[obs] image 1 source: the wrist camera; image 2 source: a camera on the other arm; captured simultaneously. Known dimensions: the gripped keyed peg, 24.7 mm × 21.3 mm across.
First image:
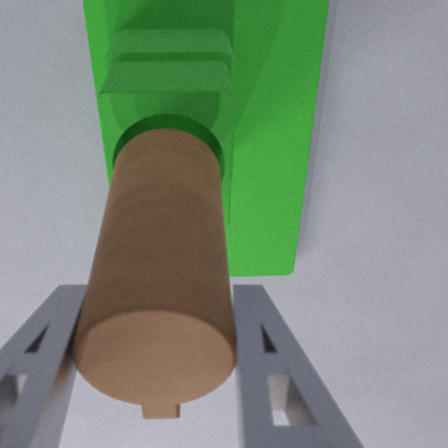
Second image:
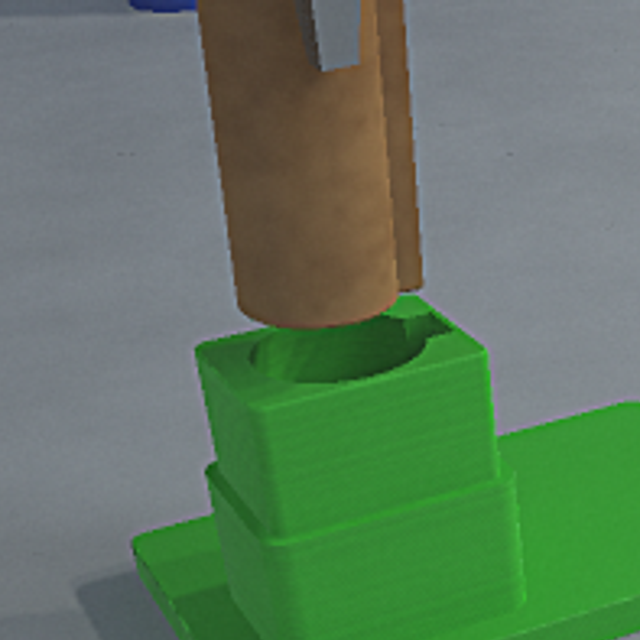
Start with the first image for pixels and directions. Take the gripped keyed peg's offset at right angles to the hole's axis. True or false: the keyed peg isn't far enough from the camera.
True
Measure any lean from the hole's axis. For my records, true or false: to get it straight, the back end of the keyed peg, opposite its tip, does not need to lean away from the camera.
True
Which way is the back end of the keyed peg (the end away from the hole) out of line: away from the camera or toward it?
Away from the camera
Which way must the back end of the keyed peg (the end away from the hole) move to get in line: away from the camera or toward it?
Toward it
